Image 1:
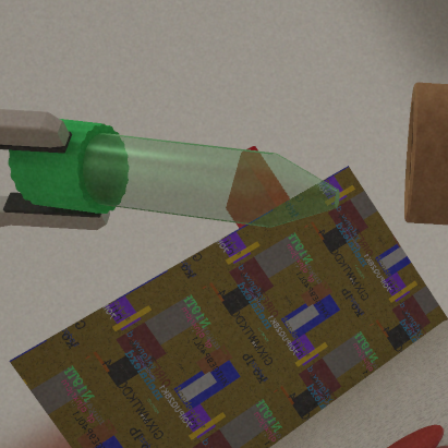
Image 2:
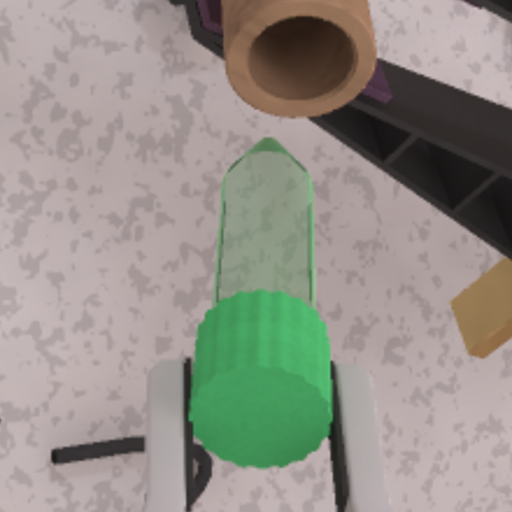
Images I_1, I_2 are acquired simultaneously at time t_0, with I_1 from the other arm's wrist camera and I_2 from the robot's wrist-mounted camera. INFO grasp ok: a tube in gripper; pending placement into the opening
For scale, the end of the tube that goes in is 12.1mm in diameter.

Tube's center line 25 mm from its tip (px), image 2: (265, 254)
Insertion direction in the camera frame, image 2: [-0.01, -0.70, 0.71]
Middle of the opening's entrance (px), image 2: (300, 62)
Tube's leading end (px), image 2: (268, 145)
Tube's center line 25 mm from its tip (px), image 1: (193, 180)
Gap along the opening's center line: 11 mm
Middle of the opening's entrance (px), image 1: (409, 154)
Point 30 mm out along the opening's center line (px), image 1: (223, 143)
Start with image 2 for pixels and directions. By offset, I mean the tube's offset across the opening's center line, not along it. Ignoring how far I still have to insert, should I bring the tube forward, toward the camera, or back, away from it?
I should bring it forward.
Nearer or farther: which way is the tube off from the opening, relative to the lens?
Farther
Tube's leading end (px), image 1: (337, 198)
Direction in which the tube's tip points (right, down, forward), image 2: [0.07, -0.57, 0.82]
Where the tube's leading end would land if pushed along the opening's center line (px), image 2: (264, 94)
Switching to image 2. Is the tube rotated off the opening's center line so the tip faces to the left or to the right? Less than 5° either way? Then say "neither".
neither
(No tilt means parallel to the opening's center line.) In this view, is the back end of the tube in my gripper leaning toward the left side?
Yes
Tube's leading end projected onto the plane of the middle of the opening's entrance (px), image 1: (406, 202)
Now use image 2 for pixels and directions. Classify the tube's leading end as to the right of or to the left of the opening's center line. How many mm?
6 mm left
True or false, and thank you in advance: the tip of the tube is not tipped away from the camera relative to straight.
False
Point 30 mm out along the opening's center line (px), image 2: (318, 210)
